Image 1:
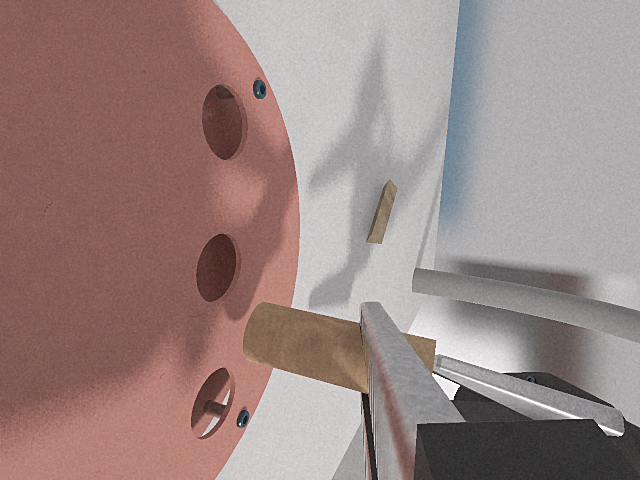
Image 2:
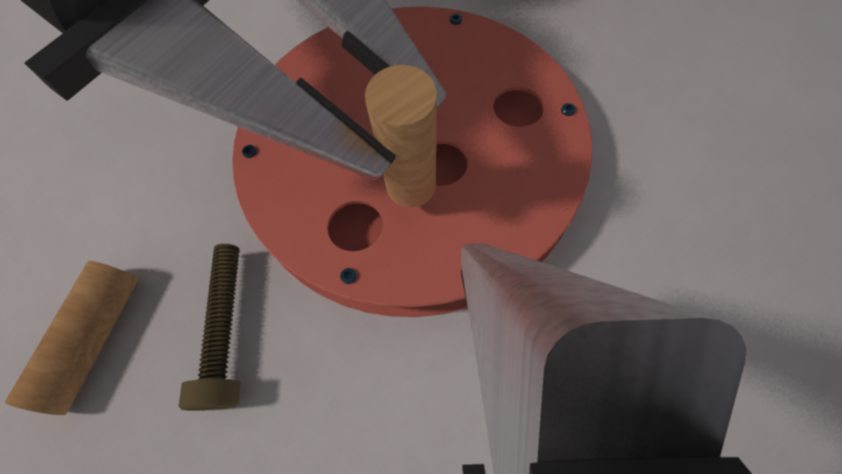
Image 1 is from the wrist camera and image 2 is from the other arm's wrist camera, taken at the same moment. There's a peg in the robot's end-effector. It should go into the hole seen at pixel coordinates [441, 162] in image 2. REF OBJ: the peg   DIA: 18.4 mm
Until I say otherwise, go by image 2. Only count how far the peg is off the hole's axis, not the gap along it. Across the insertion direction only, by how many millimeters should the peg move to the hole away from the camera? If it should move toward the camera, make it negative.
+16 mm

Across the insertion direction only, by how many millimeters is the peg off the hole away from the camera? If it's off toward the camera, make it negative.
-16 mm

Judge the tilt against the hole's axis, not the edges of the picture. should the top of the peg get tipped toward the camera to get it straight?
no

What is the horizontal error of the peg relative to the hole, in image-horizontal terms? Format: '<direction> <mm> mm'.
left 12 mm

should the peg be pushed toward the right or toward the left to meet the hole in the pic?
toward the right
